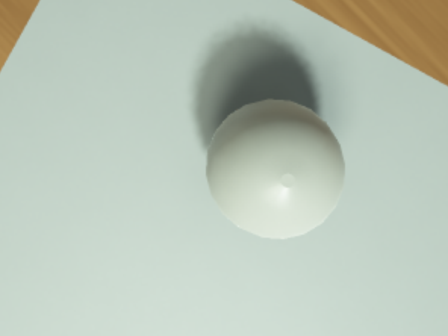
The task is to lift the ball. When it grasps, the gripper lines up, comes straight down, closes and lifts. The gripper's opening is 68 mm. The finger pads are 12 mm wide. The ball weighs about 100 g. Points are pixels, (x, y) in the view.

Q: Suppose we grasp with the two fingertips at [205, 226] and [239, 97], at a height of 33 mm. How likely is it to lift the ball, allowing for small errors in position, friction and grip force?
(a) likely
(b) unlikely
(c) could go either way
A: c
